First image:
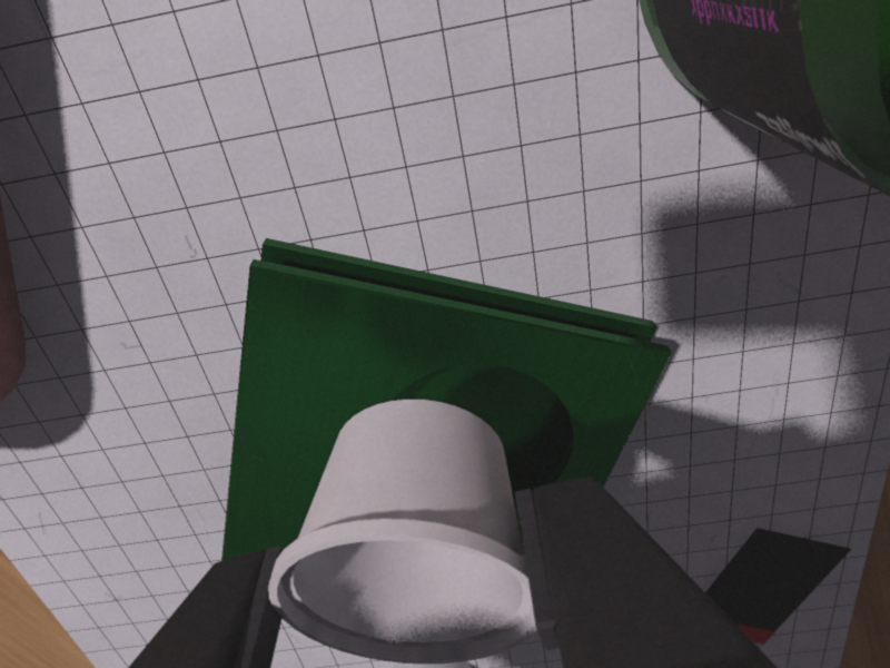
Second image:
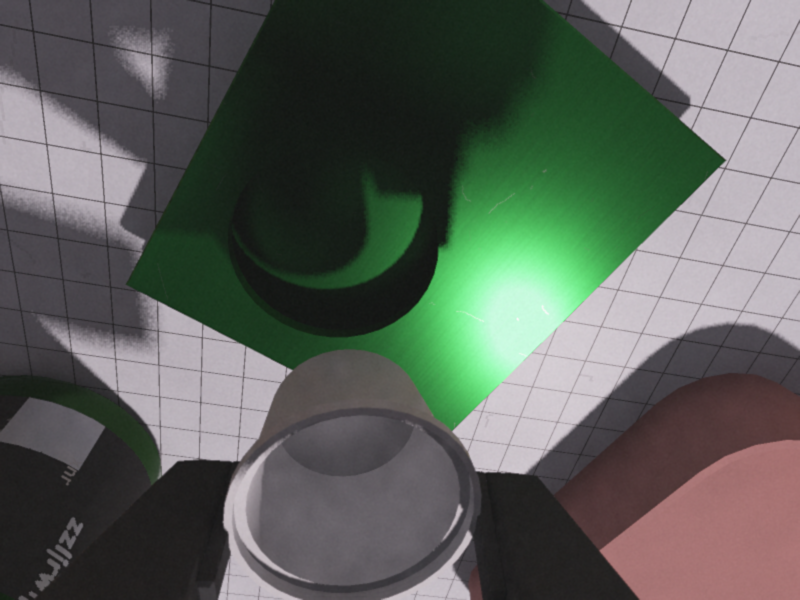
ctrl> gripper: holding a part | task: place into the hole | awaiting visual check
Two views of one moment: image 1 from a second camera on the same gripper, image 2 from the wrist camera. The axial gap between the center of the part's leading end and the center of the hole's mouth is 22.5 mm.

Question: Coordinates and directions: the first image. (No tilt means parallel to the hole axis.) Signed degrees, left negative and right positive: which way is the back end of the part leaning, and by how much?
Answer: -4°

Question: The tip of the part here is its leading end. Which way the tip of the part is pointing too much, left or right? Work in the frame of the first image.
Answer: It points too much to the right.

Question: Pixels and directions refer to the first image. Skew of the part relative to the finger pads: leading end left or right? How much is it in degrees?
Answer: 7 deg right

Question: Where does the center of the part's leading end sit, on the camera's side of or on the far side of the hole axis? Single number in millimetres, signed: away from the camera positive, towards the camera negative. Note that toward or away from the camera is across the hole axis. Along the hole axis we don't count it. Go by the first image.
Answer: -18.3

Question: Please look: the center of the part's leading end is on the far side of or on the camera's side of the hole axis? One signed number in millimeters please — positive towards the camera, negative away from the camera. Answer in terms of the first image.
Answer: 18.3

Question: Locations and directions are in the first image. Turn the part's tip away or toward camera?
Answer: away
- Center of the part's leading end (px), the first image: (420, 456)
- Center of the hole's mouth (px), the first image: (474, 446)
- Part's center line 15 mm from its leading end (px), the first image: (411, 547)
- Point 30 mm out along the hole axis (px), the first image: (485, 575)
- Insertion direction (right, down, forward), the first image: [-0.01, -0.51, 0.86]
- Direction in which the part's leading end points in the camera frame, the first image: [0.06, -0.65, 0.75]
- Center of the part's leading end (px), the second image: (346, 416)
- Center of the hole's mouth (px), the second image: (333, 251)
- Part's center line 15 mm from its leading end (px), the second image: (352, 475)
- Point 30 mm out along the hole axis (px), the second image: (316, 345)
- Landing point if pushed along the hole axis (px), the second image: (353, 340)
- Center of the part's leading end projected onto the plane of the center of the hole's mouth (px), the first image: (422, 372)

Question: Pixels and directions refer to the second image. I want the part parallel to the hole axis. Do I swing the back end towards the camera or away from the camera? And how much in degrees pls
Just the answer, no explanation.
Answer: 9 deg away

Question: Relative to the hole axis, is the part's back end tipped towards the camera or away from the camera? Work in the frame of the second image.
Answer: Towards
